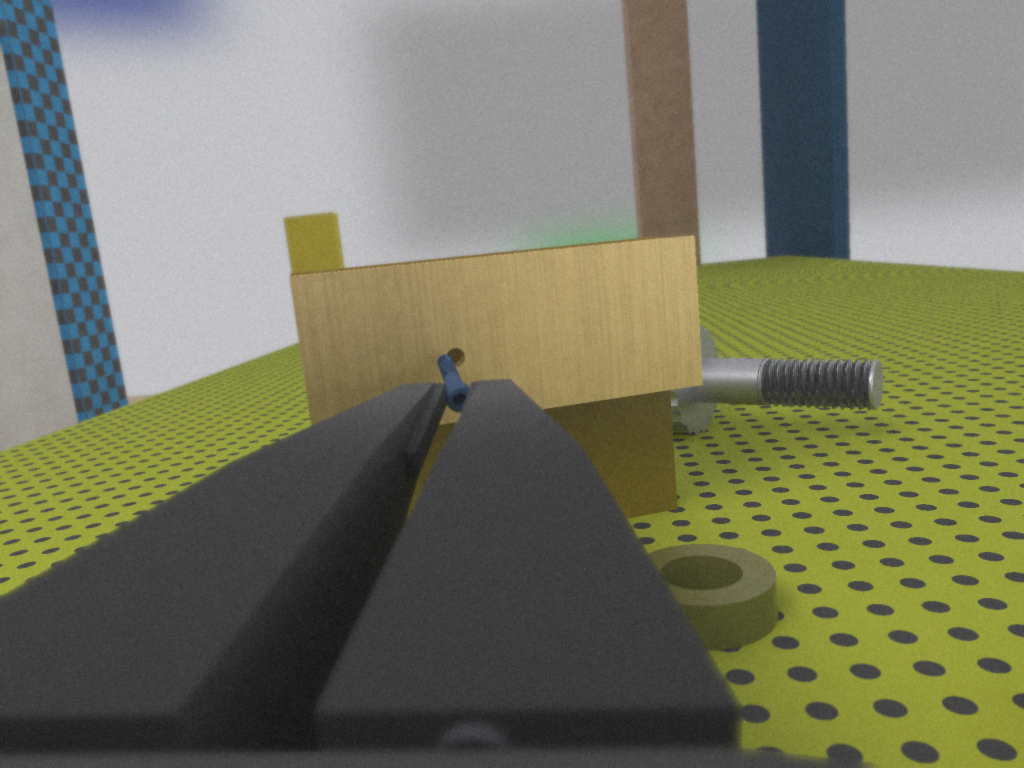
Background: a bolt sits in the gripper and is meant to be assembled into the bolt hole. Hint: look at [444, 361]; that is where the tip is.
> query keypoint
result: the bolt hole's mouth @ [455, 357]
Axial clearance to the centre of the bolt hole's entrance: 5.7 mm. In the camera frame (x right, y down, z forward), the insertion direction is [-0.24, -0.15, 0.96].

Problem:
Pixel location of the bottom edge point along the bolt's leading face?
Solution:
[444, 368]

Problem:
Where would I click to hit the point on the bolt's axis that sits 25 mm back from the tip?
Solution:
[458, 396]

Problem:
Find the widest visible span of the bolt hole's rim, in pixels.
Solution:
19 px

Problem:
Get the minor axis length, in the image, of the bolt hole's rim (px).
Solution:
19 px

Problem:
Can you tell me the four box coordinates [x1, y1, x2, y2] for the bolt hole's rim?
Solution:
[446, 348, 465, 367]

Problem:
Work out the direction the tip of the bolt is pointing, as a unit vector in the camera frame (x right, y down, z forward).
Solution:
[-0.20, -0.34, 0.92]

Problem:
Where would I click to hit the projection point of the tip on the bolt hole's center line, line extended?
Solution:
[459, 360]

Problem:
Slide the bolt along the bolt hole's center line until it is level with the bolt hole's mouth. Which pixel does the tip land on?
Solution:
[441, 358]

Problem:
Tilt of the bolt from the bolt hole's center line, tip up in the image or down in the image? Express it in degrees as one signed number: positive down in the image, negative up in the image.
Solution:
-11

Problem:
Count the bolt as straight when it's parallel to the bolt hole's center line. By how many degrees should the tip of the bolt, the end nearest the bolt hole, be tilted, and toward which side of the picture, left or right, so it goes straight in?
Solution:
2° to the left

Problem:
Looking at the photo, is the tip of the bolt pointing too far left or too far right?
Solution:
It's pointing too far right.

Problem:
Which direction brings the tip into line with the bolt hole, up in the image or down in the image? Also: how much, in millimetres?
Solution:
0 mm

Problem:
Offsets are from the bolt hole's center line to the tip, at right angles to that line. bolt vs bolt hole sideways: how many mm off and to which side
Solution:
4 mm, left

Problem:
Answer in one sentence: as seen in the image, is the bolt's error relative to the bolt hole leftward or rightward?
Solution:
Its error is leftward.
